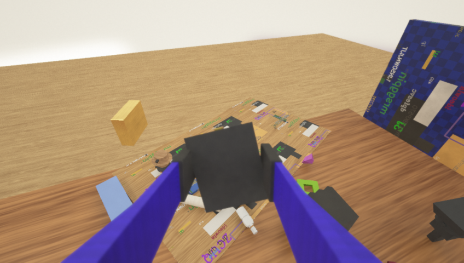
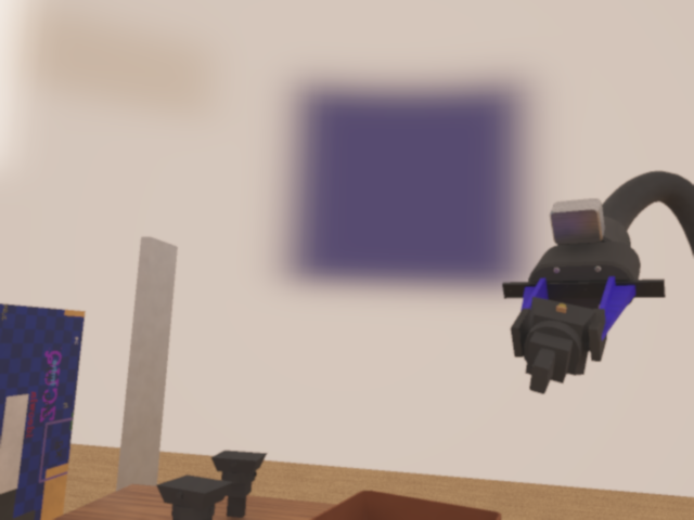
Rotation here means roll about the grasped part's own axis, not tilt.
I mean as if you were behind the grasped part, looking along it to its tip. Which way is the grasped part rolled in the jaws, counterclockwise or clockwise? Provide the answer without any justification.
counterclockwise

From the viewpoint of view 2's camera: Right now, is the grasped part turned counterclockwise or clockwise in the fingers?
clockwise

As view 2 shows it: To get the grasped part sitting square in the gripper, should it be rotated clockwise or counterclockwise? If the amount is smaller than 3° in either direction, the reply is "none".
counterclockwise

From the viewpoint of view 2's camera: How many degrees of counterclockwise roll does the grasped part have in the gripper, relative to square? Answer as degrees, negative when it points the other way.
-14
